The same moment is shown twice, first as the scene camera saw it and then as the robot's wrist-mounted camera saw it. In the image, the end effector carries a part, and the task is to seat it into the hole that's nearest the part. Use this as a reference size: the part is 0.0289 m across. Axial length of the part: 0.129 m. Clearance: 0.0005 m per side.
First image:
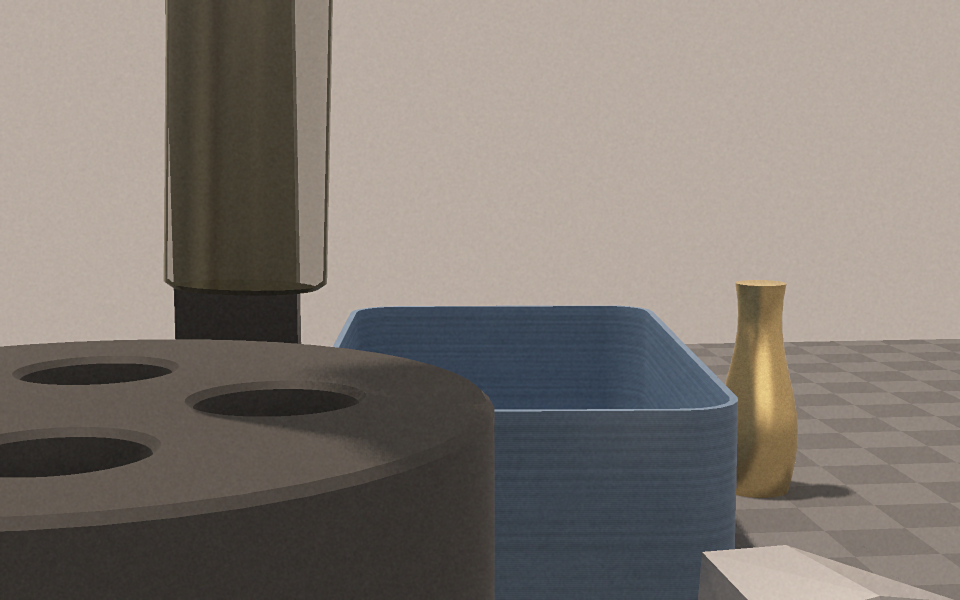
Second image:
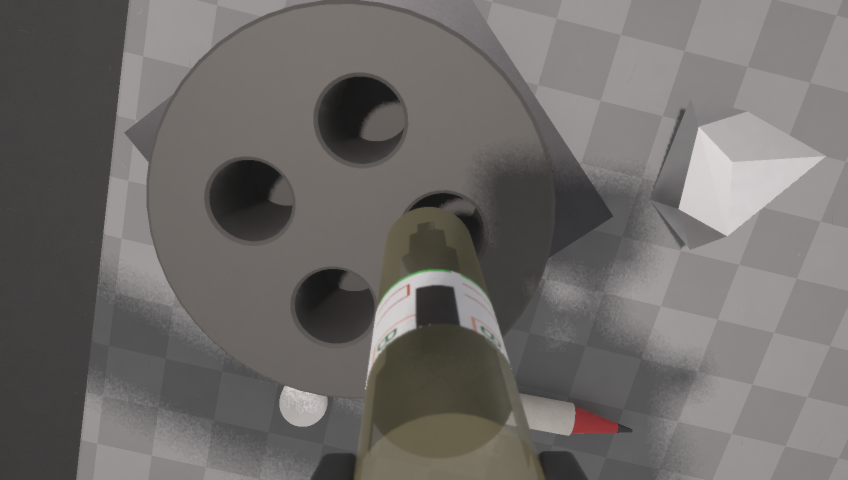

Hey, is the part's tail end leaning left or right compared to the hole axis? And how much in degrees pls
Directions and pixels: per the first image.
right, 2.2 degrees
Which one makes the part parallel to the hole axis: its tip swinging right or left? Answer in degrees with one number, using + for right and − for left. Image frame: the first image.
2.2
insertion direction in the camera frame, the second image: [0.02, -0.28, 0.96]
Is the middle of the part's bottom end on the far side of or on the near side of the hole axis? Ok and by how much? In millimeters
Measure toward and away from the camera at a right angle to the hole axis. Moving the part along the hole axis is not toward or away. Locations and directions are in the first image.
0.0 mm
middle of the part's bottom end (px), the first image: (246, 287)
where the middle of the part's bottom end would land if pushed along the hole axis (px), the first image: (248, 398)
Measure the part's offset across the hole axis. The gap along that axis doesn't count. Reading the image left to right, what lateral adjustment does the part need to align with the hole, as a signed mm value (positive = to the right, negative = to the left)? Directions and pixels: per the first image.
+5.0 mm
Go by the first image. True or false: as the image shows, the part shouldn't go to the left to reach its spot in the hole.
True
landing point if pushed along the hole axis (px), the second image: (429, 232)
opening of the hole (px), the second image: (443, 234)
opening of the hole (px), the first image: (276, 397)
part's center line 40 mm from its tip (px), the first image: (249, 61)
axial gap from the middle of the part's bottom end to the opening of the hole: 20.3 mm
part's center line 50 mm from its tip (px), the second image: (433, 304)
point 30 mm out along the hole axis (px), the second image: (443, 260)
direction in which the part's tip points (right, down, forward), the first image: [-0.03, 0.99, 0.12]
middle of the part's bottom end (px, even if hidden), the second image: (428, 248)
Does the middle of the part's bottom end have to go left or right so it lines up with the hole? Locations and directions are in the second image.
right
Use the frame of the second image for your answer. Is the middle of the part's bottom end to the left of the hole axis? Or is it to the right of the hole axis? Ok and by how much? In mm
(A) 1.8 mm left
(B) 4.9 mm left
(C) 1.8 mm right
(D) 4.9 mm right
B
